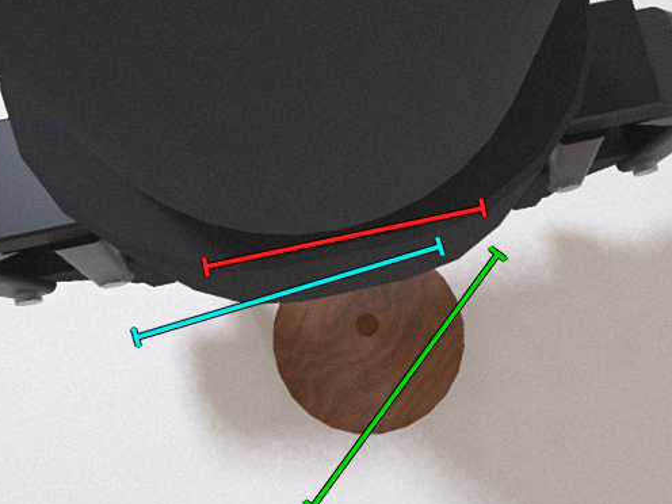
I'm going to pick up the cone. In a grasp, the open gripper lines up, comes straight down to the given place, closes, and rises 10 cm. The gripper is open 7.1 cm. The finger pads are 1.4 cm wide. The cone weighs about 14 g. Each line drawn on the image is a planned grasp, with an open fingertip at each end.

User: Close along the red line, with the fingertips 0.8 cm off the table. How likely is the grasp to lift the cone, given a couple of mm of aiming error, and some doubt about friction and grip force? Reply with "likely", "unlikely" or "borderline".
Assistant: unlikely
